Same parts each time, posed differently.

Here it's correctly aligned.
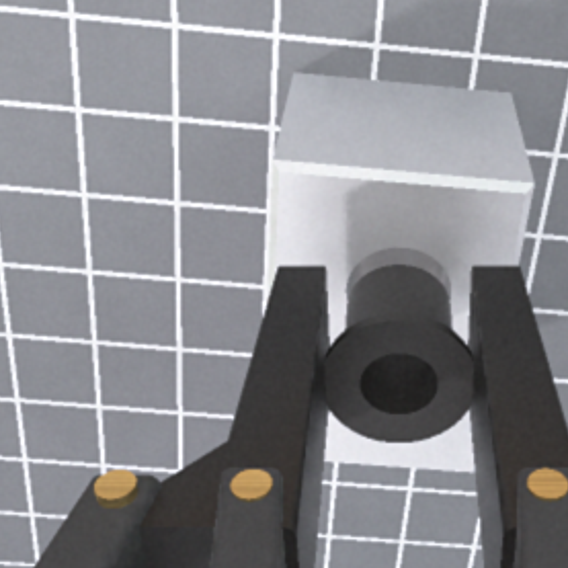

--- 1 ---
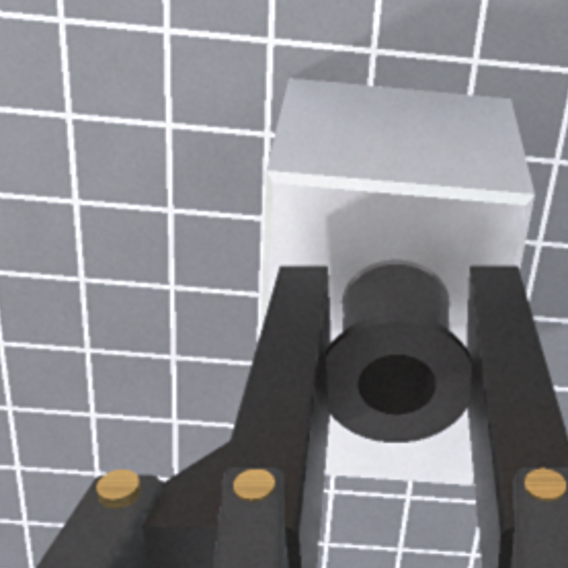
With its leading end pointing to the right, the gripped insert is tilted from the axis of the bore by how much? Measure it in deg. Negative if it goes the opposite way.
0
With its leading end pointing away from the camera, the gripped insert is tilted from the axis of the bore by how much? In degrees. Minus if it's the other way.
0
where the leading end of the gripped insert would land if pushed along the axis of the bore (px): (395, 305)

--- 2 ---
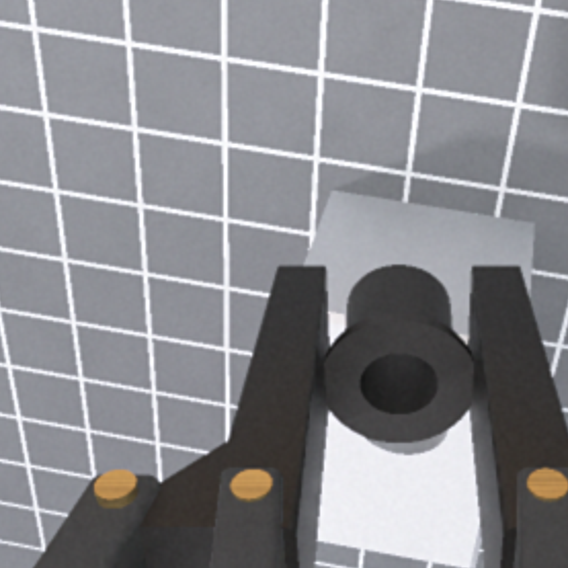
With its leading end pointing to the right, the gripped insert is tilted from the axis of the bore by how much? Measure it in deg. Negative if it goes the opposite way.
-8
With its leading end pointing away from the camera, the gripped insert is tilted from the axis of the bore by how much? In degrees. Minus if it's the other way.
+6
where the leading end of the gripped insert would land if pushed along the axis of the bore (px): (401, 297)

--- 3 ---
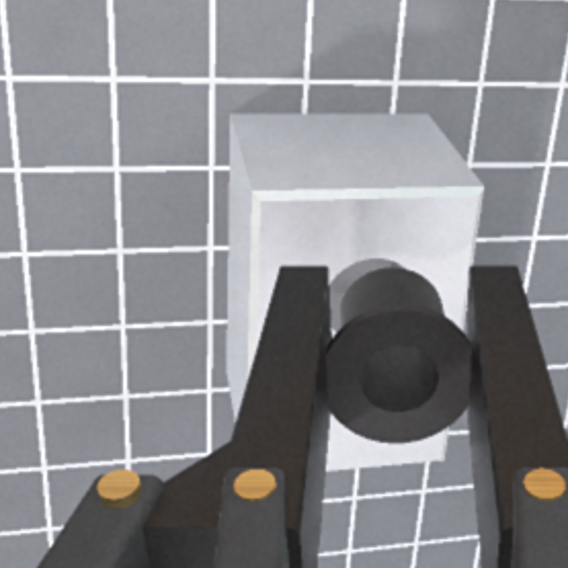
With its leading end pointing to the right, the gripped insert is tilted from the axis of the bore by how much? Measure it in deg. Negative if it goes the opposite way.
+9
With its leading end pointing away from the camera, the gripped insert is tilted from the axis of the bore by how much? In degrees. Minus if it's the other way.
+7
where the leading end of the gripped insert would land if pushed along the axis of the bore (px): (367, 261)

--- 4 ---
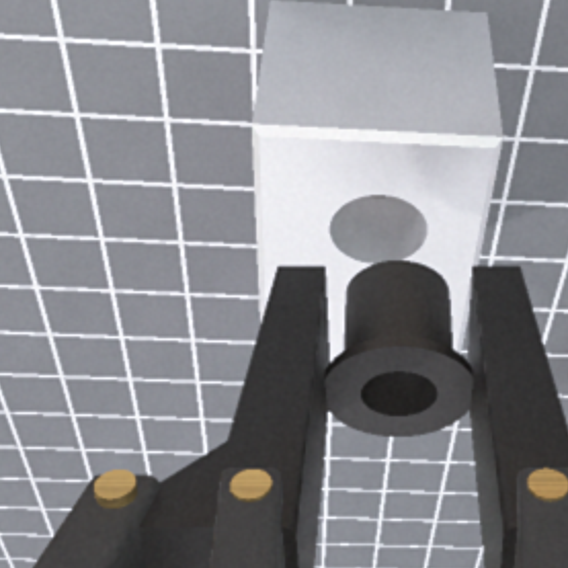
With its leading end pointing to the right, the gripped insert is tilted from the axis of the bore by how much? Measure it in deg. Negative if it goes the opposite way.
0
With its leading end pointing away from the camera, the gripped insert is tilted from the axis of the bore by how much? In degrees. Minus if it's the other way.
0
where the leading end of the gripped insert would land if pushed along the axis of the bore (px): (396, 212)
